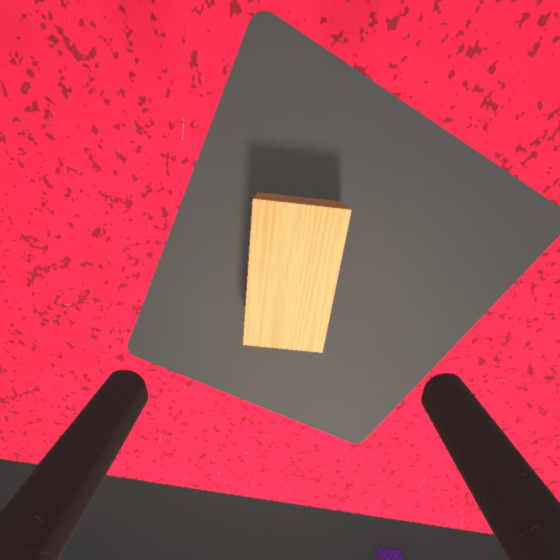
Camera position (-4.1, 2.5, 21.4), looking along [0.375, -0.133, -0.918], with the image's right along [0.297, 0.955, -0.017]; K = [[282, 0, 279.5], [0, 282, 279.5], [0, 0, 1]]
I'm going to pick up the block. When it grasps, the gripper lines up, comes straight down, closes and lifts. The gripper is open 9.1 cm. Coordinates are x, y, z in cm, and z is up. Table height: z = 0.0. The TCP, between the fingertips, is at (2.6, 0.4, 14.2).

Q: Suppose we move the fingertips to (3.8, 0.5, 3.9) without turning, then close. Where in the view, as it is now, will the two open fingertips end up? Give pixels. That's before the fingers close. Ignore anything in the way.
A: (224, 287) and (357, 288)

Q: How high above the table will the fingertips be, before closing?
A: 3.9 cm

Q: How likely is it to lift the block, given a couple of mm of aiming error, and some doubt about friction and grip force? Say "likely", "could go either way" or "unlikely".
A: unlikely

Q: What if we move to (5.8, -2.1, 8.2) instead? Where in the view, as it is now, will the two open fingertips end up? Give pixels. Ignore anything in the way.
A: (180, 360) and (336, 362)

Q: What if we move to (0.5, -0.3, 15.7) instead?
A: (60, 375) and (410, 379)
